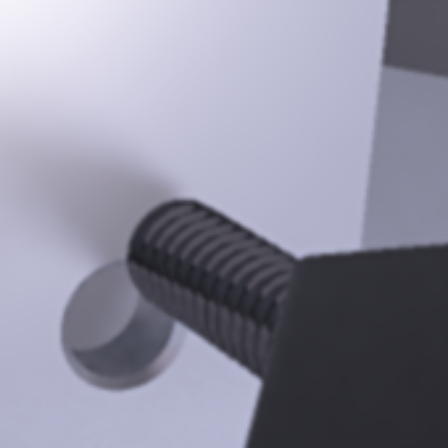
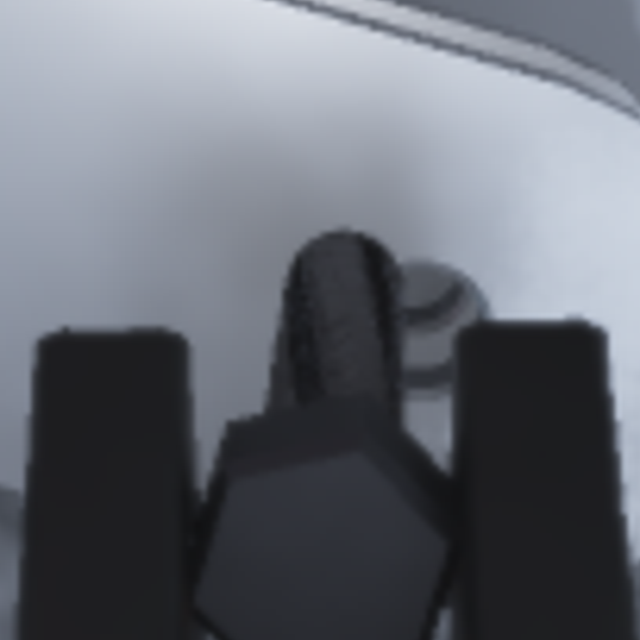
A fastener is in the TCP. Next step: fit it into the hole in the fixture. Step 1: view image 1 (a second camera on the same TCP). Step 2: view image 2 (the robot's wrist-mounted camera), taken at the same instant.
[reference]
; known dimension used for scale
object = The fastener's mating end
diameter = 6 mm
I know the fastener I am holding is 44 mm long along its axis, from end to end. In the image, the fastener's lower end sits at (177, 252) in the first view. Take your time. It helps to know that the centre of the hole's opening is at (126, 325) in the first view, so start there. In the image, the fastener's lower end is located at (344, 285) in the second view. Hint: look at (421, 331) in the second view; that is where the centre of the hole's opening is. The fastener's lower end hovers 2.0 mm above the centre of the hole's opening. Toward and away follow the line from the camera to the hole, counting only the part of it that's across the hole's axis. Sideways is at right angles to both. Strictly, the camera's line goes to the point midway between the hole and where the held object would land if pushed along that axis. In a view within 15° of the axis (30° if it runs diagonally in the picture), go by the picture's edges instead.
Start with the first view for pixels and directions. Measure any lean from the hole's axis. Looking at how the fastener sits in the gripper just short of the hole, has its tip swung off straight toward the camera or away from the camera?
Its tip has swung 2° away from the camera.
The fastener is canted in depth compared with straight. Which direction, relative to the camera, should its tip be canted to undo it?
Toward the camera
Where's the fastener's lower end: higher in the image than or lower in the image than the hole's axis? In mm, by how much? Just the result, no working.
higher, 4.7 mm
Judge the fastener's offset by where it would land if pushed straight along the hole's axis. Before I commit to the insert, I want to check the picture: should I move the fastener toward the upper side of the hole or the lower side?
Move it toward the lower side in the picture.
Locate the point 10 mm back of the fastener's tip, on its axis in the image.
(267, 310)
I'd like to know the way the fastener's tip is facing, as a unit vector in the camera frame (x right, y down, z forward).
[-0.58, -0.39, 0.72]
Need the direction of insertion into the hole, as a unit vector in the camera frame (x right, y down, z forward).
[-0.60, -0.41, 0.69]
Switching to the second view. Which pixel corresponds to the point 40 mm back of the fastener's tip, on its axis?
(324, 535)
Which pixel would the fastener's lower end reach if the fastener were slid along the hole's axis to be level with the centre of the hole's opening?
(344, 277)
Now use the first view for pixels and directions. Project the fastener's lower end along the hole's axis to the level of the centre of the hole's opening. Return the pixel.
(159, 240)
